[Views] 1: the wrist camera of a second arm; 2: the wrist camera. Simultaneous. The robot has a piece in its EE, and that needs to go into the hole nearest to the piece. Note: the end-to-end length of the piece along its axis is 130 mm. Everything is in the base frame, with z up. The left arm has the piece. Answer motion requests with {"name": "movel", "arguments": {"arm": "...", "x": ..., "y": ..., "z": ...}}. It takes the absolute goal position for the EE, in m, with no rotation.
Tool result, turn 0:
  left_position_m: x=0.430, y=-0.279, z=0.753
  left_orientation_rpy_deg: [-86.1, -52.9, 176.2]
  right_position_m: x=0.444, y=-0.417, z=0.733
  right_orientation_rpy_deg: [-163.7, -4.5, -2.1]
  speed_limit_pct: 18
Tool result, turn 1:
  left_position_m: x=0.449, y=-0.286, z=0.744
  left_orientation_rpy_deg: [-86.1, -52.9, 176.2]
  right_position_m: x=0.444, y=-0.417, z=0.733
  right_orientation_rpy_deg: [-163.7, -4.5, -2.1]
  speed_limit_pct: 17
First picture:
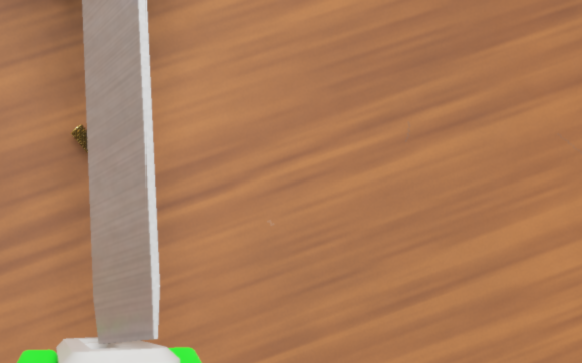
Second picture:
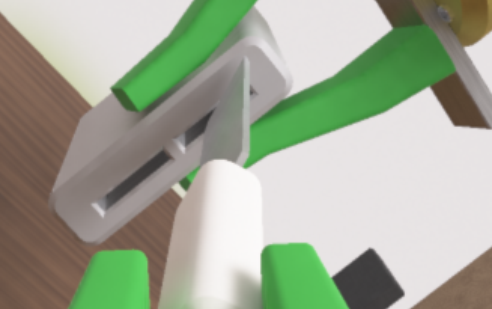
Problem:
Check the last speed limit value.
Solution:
17%
